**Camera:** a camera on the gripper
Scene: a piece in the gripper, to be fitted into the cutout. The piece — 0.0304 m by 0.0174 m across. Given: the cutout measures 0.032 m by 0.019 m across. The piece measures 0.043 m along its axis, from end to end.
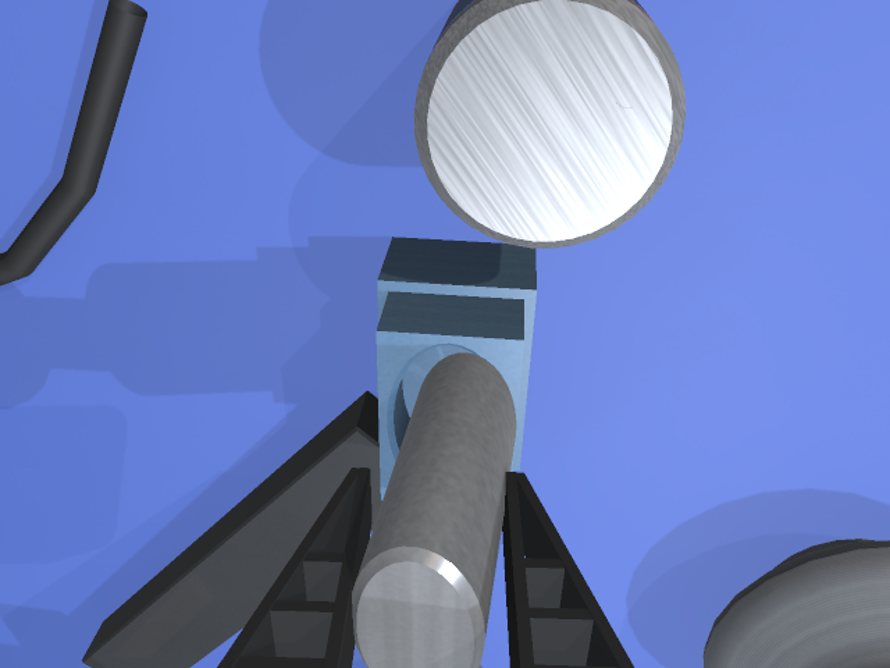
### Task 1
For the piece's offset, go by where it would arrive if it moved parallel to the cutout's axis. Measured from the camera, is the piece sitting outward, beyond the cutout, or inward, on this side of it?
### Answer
Inward

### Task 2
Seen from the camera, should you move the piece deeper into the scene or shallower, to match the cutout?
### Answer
Deeper

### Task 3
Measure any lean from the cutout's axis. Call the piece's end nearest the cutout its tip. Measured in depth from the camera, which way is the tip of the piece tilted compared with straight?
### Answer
Toward the camera

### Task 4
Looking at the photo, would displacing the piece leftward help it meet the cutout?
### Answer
Yes

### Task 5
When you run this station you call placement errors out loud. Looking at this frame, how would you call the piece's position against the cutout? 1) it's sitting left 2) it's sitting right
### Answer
2

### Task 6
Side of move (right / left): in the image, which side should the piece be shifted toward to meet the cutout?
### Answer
Left

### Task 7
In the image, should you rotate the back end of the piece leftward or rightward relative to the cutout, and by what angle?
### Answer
Rightward, 5°
